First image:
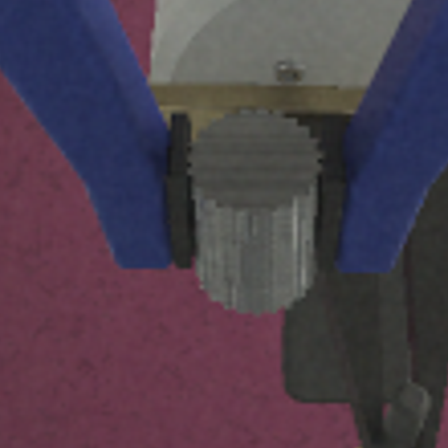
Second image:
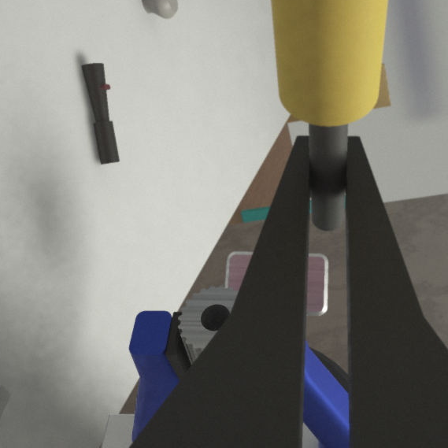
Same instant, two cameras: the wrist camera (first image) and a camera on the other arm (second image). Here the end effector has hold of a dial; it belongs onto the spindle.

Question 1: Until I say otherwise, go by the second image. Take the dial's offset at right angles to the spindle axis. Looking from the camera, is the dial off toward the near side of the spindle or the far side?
Near side
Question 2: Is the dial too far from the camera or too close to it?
Too close to the camera, by 0.8 mm.
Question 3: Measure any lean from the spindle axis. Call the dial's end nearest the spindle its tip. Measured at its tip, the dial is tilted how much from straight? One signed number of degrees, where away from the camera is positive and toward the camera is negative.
+2.3°
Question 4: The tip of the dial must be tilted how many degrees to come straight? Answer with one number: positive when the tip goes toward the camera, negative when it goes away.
+2.3°
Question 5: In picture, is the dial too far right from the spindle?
No
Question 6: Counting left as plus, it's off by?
22.7 mm
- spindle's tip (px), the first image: (411,397)
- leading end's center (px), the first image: (256,263)
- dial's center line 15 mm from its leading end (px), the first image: (254,187)
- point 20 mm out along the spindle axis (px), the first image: (433,331)
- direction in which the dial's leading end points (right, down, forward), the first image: [0.00, 0.46, 0.89]
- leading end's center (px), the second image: (215,317)
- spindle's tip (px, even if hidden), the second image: (327,220)
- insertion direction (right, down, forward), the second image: [0.01, -0.64, -0.77]
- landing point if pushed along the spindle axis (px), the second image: (192,248)
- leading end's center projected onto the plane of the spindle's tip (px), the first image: (254,359)
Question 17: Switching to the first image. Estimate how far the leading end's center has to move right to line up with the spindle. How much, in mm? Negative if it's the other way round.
22.6
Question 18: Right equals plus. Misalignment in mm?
-22.6 mm
